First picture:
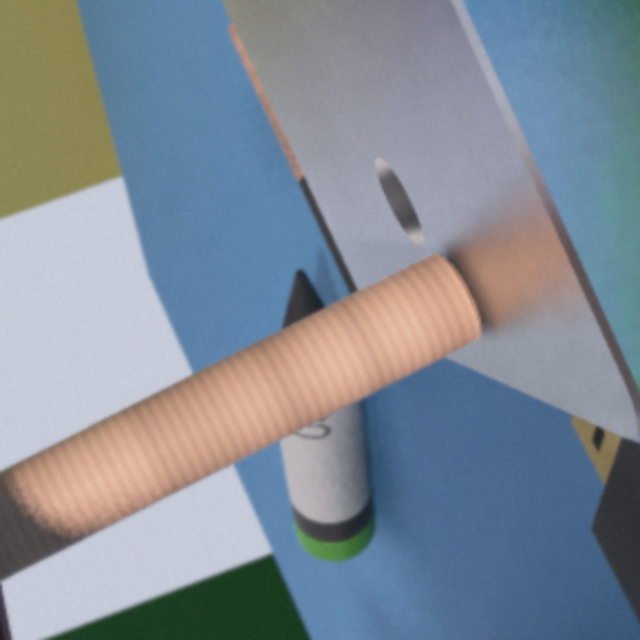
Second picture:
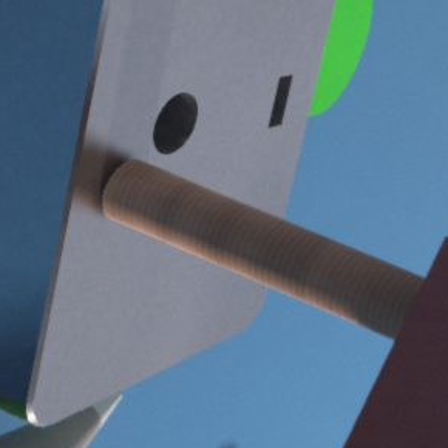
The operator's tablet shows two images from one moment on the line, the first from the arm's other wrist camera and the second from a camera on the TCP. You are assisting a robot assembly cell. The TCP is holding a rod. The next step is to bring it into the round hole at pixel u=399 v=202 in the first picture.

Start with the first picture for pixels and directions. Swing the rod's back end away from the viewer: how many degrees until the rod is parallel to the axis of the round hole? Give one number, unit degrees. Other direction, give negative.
0
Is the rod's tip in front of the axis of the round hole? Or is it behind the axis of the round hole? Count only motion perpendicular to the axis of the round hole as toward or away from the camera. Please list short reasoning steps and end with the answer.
The first picture: tip at (460, 294), round hole at (399, 202)
The second picture: tip at (123, 188), round hole at (175, 123)
Let g be the gap along the axis, d the offset away from the first picture's camera, and s the offset downward in the first picture
s ≈ 6.6 mm
In the first picture it looks -0.8 mm out along the axis: 0.98 g + 0.21 d - 0.01 s = -0.8
In the second picture it looks 7.0 mm across the axis (down is positive): -0.85 d + 0.53 s = 7.0
Solving: g = 0.1 mm, d = -4.1 mm
Answer: In front
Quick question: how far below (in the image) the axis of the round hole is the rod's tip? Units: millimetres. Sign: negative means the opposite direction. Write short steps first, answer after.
Tip at (460, 294), round hole at (399, 202)
Gap along the axis ≈ 0.1 mm
Pushed straight in, it lands at (462, 293)
Its miss has a component of 109.6 px toward the bottom of the picture
Scale that way ≈ 16.69 px/mm
Offset = 109.6 / 16.69 = 6.6 mm
Answer: +6.6
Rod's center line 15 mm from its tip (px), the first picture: (233, 408)
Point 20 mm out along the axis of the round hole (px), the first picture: (107, 347)
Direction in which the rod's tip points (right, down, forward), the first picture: [0.89, -0.44, 0.08]
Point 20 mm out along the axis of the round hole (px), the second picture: (362, 198)
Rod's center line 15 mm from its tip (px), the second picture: (266, 248)
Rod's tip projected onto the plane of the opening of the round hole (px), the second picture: (122, 187)
